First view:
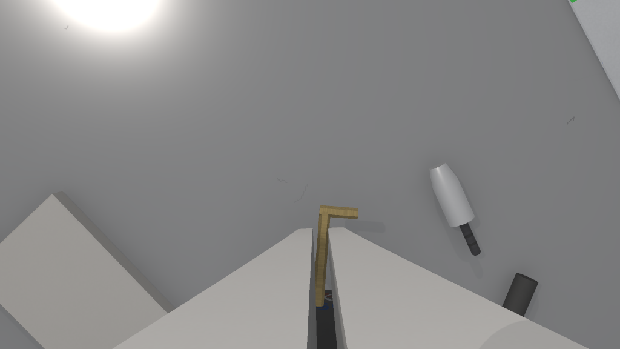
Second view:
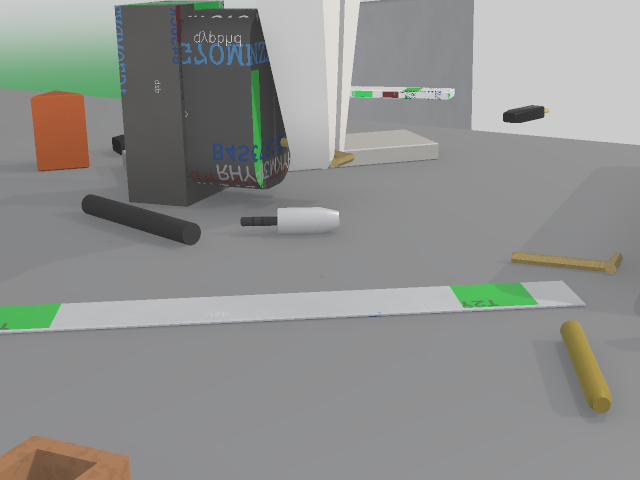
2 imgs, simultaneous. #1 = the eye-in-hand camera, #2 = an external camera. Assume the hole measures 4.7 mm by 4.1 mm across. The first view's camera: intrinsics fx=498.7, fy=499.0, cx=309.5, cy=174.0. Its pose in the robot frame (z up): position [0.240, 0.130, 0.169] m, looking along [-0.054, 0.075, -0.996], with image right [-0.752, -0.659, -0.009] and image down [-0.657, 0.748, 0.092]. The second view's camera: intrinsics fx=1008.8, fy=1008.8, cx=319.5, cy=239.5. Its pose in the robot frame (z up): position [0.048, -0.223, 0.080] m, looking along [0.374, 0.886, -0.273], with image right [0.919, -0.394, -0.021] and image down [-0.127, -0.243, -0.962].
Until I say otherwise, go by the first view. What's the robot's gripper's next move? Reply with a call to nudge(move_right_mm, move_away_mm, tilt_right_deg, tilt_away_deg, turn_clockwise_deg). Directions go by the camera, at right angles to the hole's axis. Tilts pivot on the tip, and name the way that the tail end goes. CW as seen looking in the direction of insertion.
nudge(0.1, 0.0, -8, -8, 0)
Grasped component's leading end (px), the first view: (317, 305)
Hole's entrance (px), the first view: (318, 307)
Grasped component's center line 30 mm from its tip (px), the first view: (324, 217)
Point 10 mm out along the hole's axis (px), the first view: (316, 278)
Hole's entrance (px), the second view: (281, 141)
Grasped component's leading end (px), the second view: (282, 141)
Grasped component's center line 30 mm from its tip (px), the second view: (343, 156)
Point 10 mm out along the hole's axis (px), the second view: (302, 142)
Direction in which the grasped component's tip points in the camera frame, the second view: [-0.86, -0.25, 0.44]
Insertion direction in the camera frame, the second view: [-0.93, -0.08, 0.37]
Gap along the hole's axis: 0 mm
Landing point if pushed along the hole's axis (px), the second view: (281, 141)
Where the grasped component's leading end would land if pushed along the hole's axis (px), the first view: (317, 307)
